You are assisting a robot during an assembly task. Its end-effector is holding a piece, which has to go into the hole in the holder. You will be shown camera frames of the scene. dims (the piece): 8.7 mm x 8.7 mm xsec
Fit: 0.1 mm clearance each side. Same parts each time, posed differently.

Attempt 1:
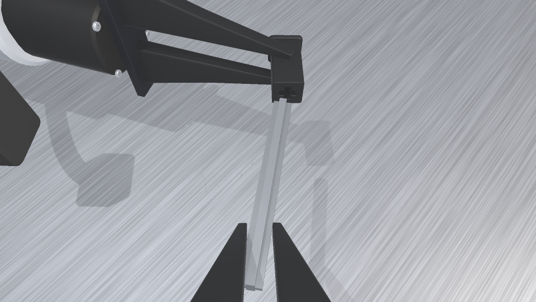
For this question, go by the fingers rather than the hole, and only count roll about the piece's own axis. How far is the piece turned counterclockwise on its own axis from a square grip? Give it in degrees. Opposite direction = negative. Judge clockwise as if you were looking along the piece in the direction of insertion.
0
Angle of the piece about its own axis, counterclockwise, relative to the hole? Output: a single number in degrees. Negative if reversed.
0
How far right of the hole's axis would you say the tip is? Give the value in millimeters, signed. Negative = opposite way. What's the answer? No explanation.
-3
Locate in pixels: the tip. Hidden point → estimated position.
[282, 104]
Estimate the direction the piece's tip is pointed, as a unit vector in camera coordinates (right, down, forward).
[0.16, -0.83, 0.54]
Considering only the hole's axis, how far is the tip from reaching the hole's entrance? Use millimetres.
13 mm

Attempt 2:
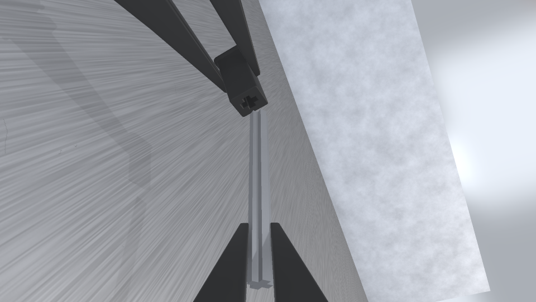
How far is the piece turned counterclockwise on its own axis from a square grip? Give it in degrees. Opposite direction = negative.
-31
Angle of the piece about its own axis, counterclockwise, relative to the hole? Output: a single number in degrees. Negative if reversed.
34
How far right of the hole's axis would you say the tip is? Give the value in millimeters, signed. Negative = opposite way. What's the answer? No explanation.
2
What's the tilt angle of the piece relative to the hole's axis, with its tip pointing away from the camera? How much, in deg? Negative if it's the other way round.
7
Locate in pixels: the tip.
[259, 115]
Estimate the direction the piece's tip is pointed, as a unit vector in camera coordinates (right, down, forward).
[-0.02, -0.75, 0.66]
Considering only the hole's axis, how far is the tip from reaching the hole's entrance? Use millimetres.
10 mm

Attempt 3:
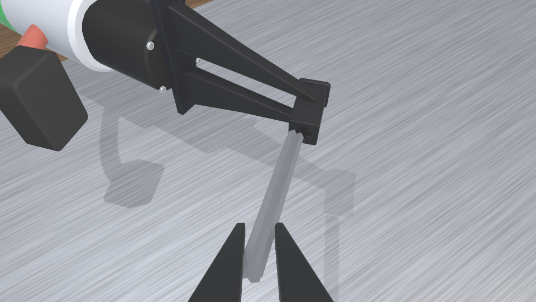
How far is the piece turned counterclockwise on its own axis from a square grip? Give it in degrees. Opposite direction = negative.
27
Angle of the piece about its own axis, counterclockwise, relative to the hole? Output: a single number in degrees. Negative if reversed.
31
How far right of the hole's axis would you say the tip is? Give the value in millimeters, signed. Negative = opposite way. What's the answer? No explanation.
-4
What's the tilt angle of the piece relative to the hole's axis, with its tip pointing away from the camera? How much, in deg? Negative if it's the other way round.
13
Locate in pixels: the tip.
[295, 136]
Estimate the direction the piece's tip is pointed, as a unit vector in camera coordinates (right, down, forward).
[0.24, -0.58, 0.78]
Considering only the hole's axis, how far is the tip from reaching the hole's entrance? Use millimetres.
4 mm

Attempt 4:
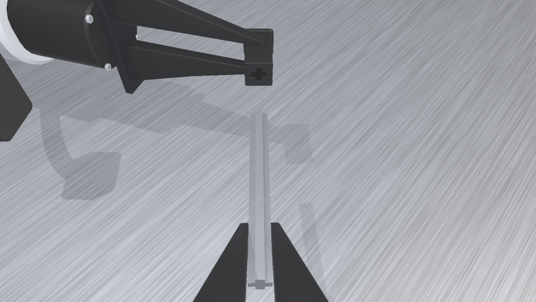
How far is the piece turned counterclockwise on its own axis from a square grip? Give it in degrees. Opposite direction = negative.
0
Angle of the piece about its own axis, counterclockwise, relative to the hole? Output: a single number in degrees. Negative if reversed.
0
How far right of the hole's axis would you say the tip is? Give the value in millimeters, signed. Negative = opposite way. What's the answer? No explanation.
0
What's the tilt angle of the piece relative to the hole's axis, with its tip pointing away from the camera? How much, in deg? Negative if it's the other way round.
0
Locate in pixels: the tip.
[258, 115]
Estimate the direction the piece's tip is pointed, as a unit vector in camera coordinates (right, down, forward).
[-0.02, -0.75, 0.66]
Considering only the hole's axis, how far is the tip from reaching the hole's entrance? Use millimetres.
34 mm

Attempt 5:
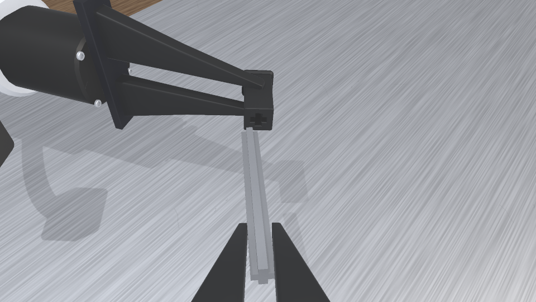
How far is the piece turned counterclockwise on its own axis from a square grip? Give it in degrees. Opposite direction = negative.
0
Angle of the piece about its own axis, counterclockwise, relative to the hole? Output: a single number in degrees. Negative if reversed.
3
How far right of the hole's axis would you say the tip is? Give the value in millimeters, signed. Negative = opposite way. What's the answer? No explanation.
-5
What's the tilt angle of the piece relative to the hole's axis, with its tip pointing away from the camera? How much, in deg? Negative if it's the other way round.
9
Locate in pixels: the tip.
[249, 134]
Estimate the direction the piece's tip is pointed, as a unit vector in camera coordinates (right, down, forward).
[-0.10, -0.60, 0.79]
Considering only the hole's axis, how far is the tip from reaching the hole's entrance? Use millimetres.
10 mm

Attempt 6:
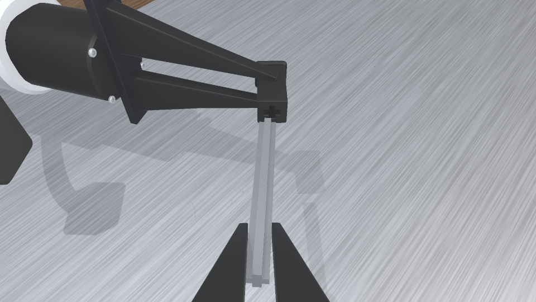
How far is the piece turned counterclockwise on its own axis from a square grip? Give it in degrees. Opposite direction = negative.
0
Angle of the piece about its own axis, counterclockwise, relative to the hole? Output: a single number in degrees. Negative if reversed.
0
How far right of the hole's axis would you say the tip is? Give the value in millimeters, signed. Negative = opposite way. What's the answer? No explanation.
-3
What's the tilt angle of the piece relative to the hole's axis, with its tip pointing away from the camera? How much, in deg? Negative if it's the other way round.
6
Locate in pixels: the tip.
[267, 124]
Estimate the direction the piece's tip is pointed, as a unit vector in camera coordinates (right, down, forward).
[0.04, -0.68, 0.73]
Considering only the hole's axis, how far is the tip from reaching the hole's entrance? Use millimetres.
9 mm

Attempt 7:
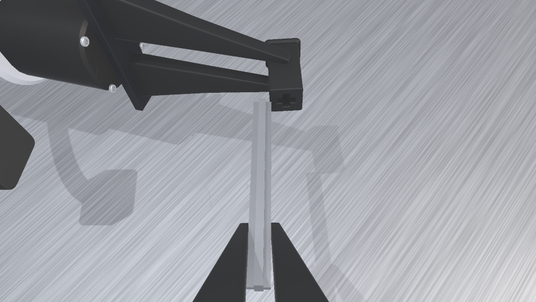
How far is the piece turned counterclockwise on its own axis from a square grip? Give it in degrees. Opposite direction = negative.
1
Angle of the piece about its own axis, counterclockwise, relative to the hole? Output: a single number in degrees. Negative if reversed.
-2
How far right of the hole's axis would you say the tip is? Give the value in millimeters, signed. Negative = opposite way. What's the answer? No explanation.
-12
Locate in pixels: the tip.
[262, 104]
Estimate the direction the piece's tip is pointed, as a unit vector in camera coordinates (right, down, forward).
[0.01, -0.83, 0.56]
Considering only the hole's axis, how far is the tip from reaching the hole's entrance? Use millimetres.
0 mm

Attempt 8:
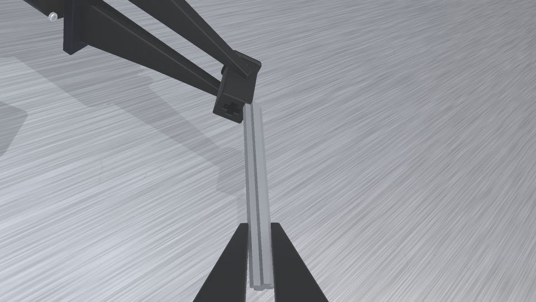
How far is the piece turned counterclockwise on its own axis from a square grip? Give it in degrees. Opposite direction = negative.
-24
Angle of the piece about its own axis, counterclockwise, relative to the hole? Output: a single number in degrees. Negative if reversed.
0
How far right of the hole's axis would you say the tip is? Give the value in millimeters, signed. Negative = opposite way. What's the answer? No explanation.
10
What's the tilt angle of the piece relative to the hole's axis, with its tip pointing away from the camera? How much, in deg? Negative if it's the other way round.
-2
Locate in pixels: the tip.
[252, 107]
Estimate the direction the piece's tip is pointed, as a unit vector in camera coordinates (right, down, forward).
[-0.07, -0.81, 0.59]
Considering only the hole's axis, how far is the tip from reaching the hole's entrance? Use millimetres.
2 mm
